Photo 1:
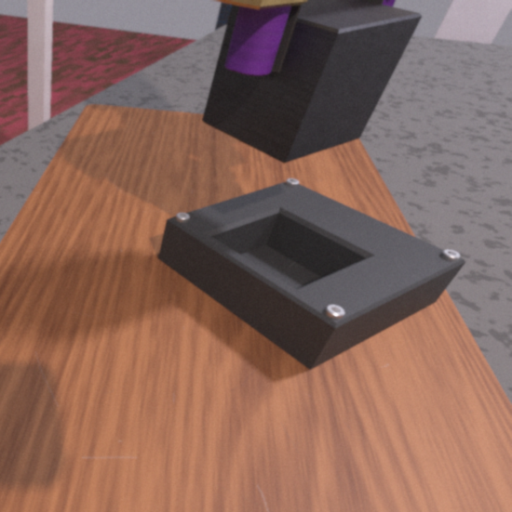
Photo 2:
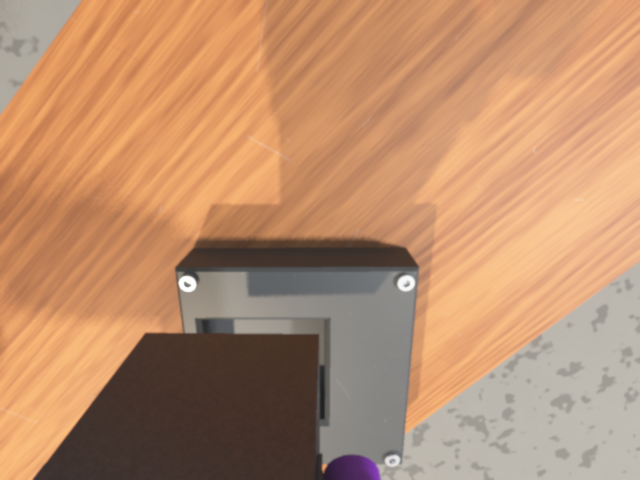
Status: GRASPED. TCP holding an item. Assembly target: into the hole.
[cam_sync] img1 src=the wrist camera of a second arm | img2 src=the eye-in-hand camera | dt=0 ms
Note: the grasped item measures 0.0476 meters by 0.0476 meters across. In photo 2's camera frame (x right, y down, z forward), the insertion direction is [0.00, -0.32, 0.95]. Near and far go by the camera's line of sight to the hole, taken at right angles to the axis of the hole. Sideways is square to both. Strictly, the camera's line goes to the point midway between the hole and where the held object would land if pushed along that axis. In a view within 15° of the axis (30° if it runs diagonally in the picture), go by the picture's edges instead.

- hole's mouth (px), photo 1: (287, 243)
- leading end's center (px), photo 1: (278, 131)
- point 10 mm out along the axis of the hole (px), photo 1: (295, 224)
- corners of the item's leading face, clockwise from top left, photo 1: (204, 122), (273, 104), (355, 139), (284, 163)
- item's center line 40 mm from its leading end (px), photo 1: (318, 25)
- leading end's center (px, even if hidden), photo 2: (239, 399)
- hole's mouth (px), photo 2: (265, 375)
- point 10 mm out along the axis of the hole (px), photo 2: (262, 390)
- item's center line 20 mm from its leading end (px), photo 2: (222, 458)
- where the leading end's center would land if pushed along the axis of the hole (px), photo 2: (260, 323)
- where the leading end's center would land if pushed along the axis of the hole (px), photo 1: (246, 221)
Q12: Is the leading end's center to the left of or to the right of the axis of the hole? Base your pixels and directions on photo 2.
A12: left
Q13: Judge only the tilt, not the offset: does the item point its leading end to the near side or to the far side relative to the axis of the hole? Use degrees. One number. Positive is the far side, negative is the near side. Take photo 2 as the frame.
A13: -3
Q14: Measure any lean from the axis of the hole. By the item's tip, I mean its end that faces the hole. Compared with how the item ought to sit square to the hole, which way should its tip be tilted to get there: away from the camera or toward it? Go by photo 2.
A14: Away from the camera
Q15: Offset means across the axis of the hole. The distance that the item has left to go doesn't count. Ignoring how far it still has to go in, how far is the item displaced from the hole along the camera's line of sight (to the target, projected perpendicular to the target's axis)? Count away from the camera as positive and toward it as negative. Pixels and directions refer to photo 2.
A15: -23.8 mm
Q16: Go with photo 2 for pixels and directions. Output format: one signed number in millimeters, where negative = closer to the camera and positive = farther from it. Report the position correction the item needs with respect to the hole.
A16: 23.8
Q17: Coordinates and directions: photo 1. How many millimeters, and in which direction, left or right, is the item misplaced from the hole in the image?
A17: 21.7 mm, left
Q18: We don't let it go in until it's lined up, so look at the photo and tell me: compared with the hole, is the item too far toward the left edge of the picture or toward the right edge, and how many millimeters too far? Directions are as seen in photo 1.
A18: Toward the left edge, 21.7 mm
